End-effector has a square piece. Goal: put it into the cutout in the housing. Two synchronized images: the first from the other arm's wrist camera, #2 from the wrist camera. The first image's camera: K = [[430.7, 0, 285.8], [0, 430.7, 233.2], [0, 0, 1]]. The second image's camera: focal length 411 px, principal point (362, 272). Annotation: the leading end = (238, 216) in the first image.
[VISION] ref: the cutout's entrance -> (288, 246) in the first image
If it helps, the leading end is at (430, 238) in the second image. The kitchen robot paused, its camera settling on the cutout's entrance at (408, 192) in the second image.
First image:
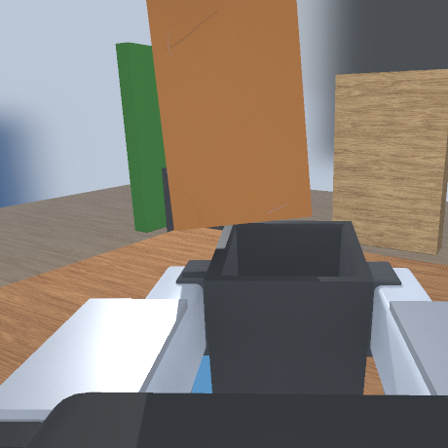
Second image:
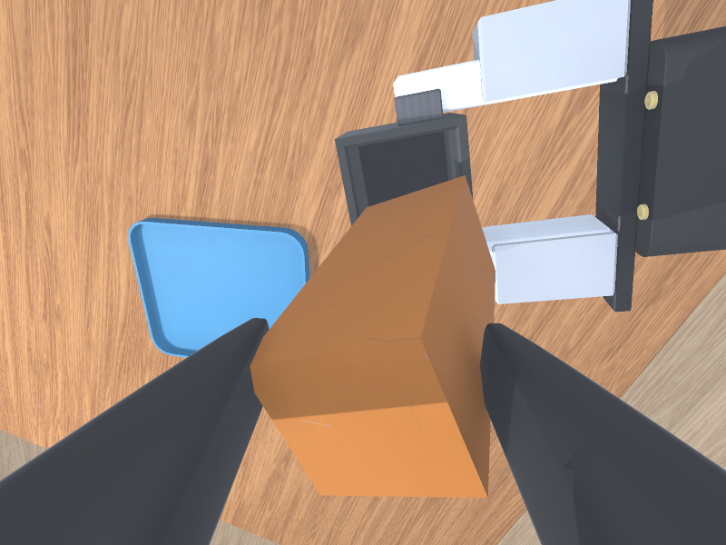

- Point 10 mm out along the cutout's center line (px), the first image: (289, 215)
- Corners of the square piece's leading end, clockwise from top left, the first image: (180, 217), (285, 206), (312, 216), (174, 230)
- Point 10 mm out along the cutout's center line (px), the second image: (409, 199)
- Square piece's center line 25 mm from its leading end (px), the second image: (417, 275)
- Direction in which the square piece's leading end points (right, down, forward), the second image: [0.28, -0.48, 0.83]
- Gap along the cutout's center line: 11 mm
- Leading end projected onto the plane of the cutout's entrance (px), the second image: (427, 229)
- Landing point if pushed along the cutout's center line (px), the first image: (240, 253)
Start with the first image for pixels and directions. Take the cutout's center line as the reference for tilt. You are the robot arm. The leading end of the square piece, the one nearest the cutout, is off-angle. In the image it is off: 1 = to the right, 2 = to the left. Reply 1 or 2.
1
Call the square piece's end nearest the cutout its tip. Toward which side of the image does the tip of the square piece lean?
Right
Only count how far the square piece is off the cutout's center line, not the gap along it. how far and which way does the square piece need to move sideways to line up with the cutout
14 mm right
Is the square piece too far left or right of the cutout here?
left
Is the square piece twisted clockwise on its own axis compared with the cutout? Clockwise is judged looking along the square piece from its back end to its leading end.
No
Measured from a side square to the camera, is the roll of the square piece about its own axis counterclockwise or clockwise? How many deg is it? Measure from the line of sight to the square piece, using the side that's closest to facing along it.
4.6° counterclockwise
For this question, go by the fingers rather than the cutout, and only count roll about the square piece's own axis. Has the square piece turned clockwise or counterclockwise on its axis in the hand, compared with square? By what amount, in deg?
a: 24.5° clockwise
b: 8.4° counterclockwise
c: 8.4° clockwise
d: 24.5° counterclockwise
d
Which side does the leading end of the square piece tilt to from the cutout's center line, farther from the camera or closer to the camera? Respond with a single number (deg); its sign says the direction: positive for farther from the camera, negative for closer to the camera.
-14.0
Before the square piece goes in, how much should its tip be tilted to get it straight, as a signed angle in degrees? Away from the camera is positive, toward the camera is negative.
+14.0°
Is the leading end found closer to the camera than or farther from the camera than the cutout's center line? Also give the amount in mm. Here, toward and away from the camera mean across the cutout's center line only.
4 mm closer
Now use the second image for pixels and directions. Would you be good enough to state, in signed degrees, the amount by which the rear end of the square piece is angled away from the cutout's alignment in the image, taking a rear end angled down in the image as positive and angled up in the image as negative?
+7.3°
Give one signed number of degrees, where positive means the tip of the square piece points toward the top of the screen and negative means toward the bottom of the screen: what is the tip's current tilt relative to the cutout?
7.3
